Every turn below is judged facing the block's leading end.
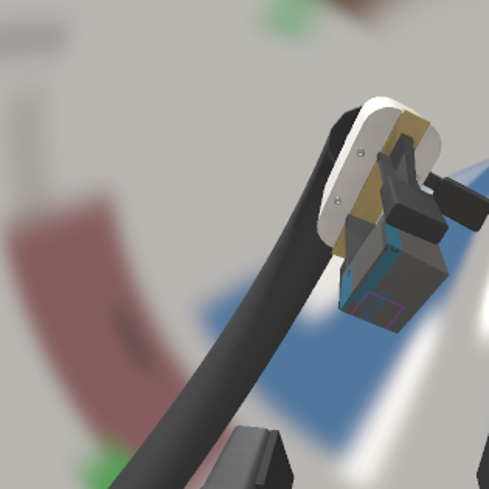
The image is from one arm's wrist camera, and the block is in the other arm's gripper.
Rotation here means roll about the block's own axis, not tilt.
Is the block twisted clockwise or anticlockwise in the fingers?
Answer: clockwise
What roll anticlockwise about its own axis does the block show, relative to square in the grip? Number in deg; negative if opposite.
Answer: -5
